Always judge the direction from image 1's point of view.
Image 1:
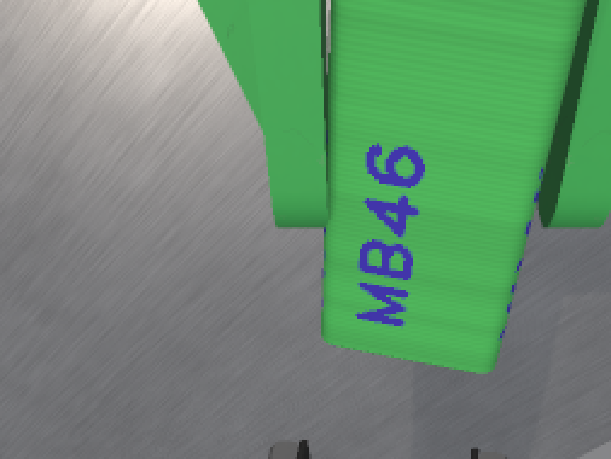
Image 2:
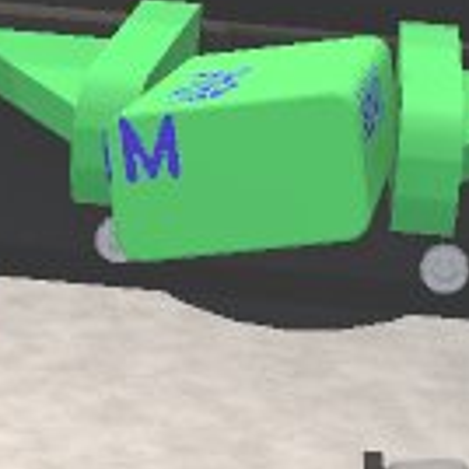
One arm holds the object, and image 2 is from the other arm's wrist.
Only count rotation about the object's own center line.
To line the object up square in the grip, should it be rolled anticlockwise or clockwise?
Anticlockwise

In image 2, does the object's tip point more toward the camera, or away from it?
Toward

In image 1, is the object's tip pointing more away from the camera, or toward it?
Away

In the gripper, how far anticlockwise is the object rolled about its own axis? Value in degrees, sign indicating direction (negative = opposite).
-12
